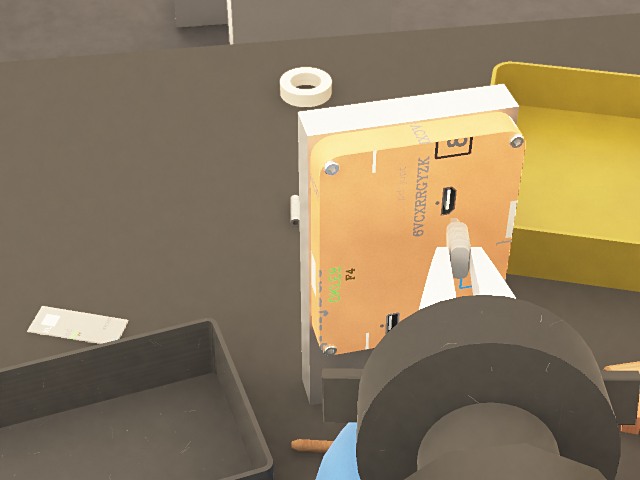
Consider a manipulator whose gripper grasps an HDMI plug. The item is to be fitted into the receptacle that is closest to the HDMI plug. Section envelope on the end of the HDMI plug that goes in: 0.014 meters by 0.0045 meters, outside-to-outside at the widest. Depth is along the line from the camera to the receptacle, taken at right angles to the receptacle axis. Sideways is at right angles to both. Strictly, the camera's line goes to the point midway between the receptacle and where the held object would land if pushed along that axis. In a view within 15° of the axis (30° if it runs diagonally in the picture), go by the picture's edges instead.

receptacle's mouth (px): (448, 200)
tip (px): (455, 232)
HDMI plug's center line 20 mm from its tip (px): (458, 251)
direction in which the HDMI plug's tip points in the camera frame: [0.05, -0.43, 0.90]
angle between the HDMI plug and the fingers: 0 deg
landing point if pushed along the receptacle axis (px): (447, 216)
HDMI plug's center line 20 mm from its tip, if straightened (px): (470, 260)

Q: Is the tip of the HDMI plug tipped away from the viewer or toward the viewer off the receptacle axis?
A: away

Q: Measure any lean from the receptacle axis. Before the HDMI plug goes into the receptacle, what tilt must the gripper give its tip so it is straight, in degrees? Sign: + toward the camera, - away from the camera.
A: +21°

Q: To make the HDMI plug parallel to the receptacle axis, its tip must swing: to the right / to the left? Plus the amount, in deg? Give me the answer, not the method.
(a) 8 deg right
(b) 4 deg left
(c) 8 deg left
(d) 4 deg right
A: c

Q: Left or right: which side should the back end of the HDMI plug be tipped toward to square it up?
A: Right

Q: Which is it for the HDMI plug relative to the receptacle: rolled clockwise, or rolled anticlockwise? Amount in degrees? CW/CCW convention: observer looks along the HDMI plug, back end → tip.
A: 0 deg

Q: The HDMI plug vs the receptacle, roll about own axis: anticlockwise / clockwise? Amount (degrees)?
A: 0 deg

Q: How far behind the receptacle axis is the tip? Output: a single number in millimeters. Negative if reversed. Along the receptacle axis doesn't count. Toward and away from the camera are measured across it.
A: 8.1
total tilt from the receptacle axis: 22 deg
